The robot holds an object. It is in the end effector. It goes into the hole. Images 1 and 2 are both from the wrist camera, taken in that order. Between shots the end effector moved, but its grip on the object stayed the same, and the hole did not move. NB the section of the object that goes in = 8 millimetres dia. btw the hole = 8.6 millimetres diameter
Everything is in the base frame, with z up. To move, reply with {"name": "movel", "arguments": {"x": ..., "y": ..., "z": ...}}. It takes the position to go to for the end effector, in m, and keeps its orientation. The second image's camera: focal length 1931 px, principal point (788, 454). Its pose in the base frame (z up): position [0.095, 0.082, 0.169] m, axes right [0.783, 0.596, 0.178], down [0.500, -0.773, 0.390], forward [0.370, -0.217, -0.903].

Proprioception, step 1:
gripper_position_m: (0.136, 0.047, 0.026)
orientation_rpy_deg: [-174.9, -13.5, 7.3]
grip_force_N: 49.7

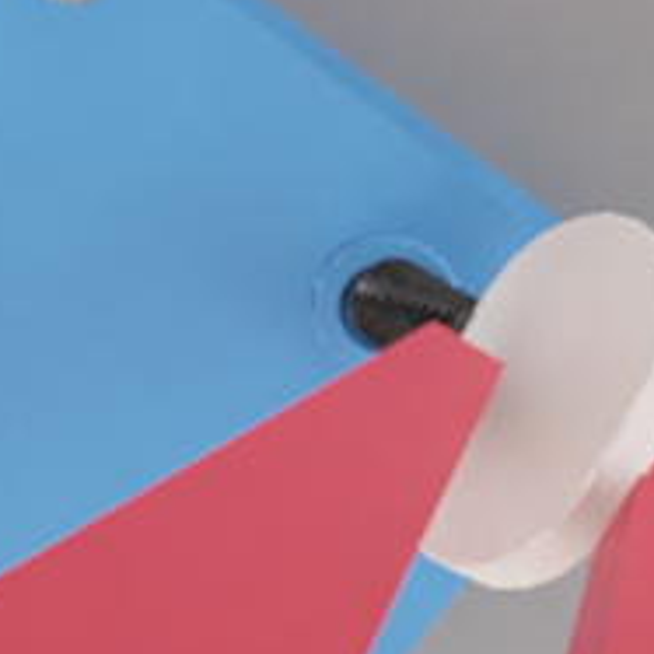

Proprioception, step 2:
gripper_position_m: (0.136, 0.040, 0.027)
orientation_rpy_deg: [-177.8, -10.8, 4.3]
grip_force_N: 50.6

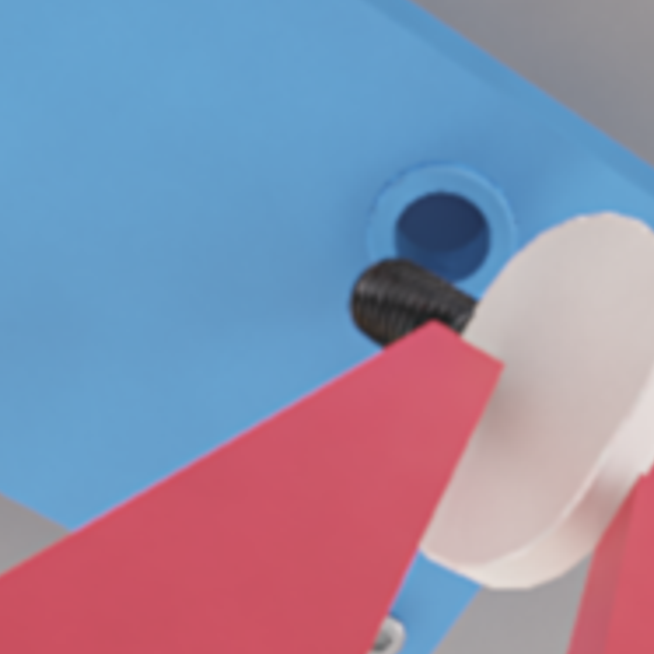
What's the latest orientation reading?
[-177.8, -10.8, 4.3]
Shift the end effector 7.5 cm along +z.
{"name": "movel", "arguments": {"x": 0.136, "y": 0.040, "z": 0.102}}
